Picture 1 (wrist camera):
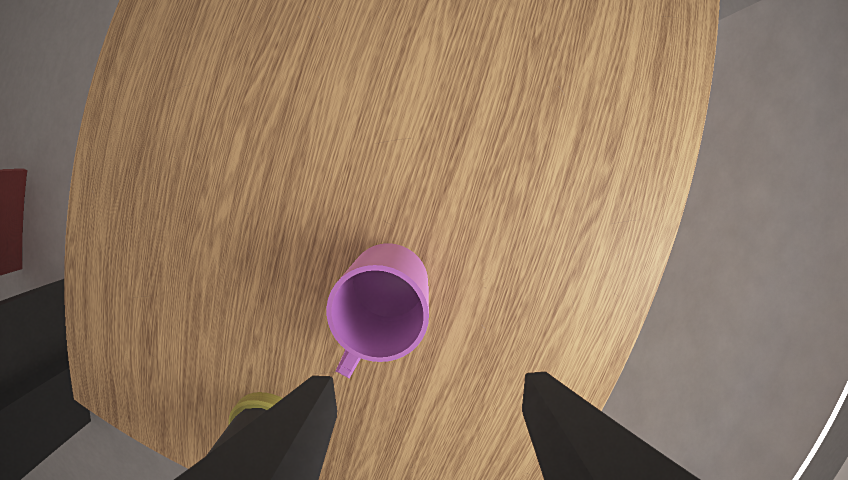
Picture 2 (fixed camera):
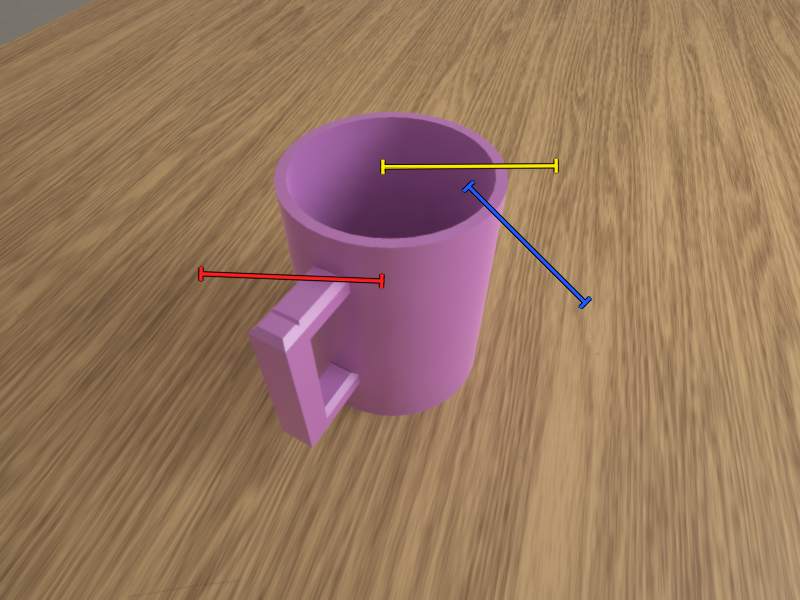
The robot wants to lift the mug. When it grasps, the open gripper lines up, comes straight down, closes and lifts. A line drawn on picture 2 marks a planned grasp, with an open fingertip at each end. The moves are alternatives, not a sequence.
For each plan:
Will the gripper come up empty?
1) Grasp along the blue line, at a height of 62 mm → Yes.
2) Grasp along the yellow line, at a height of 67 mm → Yes.
